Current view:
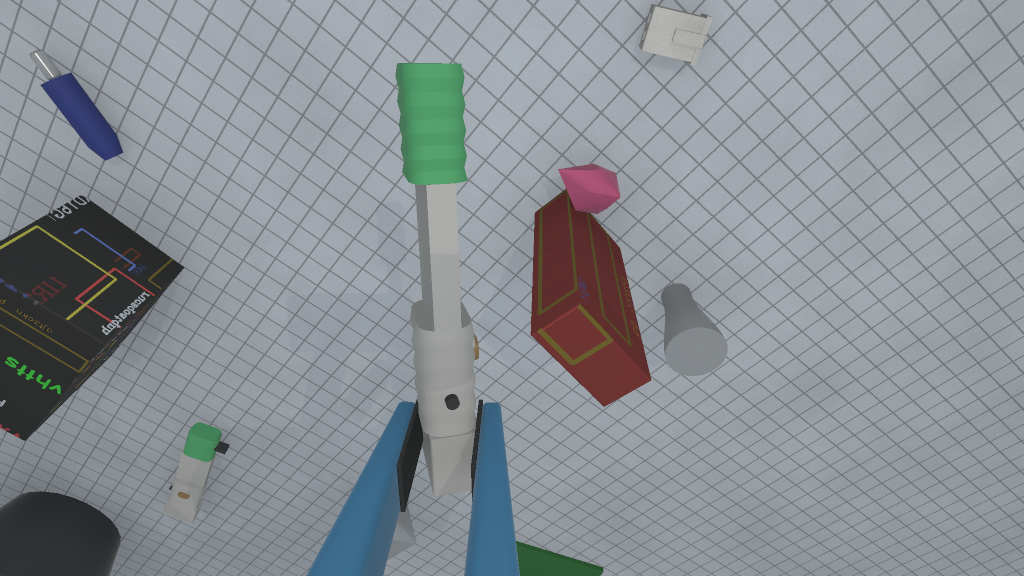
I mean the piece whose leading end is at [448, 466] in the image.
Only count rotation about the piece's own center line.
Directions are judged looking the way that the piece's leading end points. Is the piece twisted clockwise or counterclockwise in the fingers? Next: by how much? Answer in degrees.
counterclockwise, 17 degrees

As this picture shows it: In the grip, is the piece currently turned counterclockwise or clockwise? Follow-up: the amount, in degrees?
counterclockwise, 17 degrees
